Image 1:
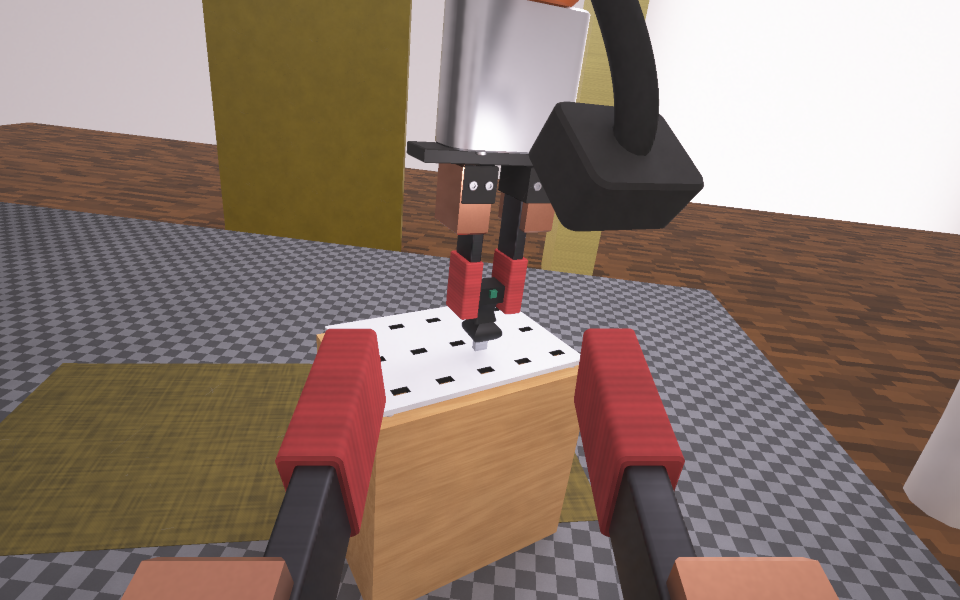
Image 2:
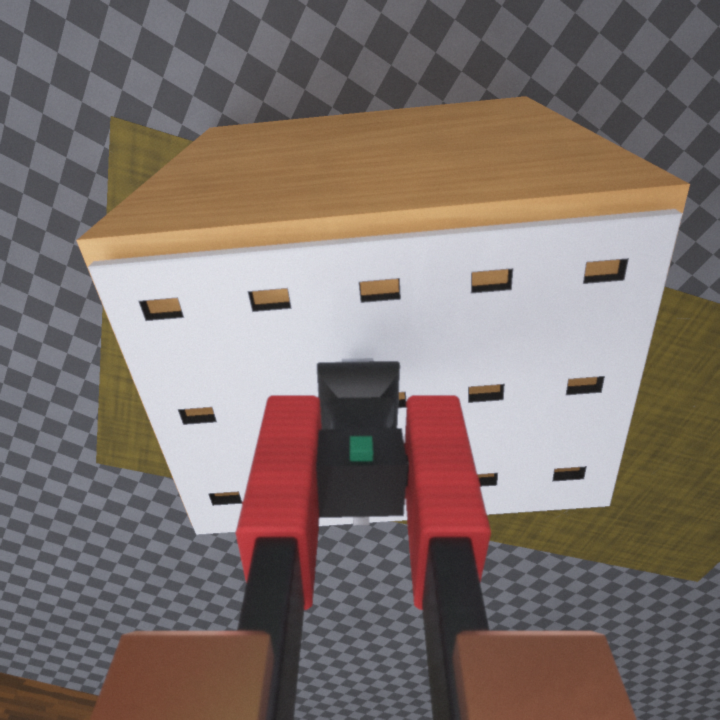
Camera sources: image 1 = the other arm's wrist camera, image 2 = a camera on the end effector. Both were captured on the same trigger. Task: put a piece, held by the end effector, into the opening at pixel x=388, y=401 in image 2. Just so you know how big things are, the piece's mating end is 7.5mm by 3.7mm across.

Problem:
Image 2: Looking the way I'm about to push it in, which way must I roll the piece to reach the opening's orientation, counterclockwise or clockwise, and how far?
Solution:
Counterclockwise, 5.1°.
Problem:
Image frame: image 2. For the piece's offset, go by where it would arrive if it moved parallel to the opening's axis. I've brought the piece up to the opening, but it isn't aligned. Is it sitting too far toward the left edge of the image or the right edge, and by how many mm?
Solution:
The left edge, 7 mm
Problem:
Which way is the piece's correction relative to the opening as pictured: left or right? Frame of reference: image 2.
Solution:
Right
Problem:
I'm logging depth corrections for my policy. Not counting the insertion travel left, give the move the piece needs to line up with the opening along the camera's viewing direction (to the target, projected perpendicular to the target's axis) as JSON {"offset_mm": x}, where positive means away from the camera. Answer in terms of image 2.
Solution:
{"offset_mm": 13}
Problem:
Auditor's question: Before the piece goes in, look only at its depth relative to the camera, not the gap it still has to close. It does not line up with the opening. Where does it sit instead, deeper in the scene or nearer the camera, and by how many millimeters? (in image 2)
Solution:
Nearer the camera, 13 mm
